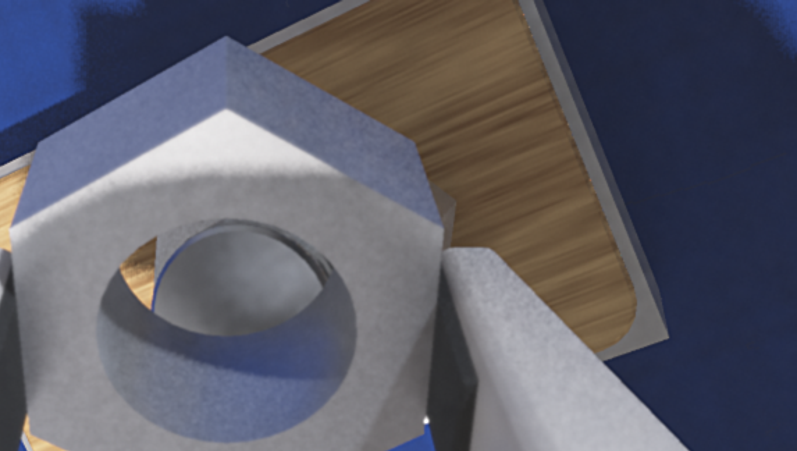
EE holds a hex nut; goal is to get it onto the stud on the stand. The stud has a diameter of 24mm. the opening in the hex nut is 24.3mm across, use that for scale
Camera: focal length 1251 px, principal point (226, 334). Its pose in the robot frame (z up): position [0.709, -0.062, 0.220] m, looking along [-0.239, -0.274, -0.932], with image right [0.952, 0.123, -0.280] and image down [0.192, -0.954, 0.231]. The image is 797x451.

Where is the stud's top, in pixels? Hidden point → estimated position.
(240, 321)
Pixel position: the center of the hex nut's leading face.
(226, 238)
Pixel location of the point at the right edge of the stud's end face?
(330, 328)
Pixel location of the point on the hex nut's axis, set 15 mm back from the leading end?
(226, 307)
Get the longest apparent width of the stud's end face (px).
183
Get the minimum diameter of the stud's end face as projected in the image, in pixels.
171
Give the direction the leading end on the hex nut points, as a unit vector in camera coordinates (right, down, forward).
[0.00, -0.51, 0.86]
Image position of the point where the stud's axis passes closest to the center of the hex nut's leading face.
(212, 345)
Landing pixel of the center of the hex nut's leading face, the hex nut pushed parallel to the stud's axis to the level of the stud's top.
(254, 222)
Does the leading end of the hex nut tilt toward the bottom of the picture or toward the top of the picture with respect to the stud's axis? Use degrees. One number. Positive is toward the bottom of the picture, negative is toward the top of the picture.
-17
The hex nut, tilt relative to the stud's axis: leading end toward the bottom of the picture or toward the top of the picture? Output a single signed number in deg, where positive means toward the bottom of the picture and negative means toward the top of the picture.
-17
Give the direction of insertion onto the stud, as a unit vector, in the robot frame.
[0.00, 0.00, -1.00]
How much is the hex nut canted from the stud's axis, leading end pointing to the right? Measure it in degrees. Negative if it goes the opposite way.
-16
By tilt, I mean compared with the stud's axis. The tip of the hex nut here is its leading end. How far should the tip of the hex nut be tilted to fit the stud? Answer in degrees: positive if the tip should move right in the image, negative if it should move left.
+16°
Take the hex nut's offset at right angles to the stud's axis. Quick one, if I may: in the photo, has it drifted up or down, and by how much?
Up, 11.9 mm
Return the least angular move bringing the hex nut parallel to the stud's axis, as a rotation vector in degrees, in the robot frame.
[-15, -18, 0]
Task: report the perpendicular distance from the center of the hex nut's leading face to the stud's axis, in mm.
12.0
